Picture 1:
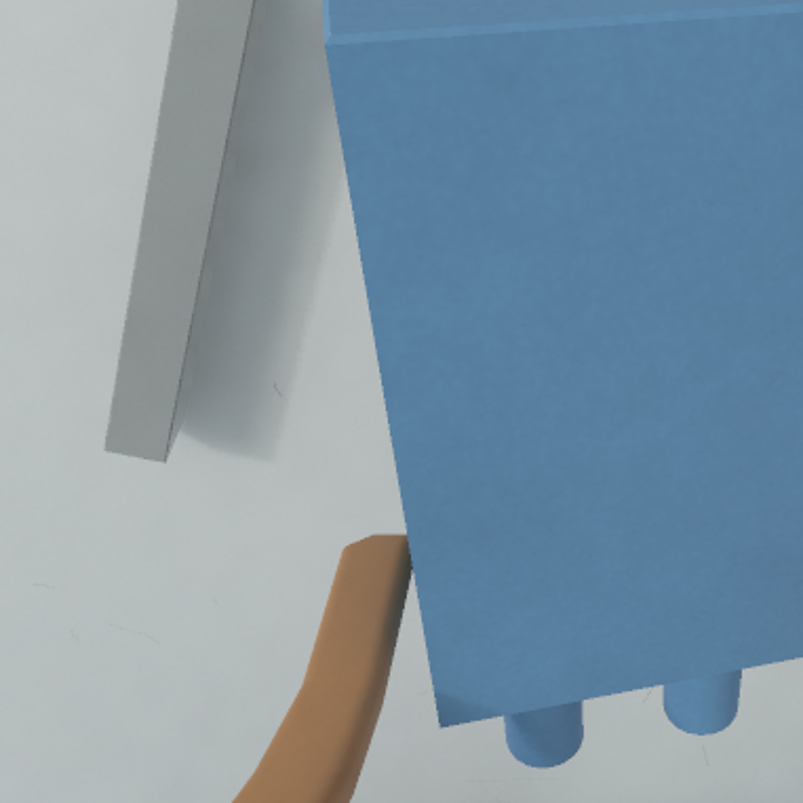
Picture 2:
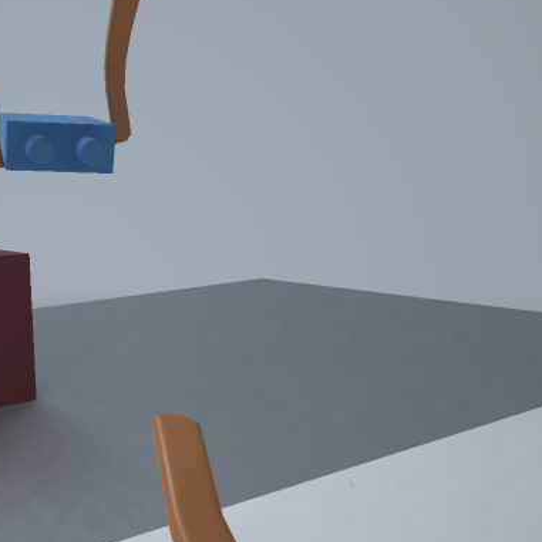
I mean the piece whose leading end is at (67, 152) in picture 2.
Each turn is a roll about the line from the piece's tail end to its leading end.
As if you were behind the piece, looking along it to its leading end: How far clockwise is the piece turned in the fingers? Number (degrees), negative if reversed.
-14
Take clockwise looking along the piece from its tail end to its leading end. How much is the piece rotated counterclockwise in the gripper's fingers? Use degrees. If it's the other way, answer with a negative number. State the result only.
14
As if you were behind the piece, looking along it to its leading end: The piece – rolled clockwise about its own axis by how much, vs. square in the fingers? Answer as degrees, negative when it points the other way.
-14
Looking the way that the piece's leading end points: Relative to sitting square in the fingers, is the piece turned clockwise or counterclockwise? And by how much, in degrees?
14° counterclockwise
